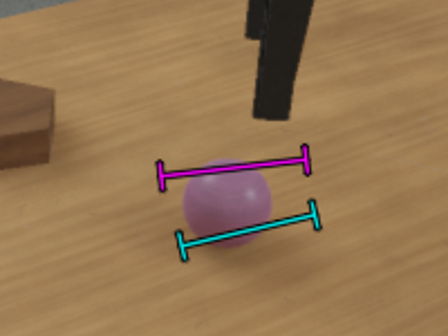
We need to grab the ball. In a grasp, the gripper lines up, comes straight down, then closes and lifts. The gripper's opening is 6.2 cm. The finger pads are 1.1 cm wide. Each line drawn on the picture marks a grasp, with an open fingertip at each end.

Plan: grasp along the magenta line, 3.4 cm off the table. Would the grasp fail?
Yes.
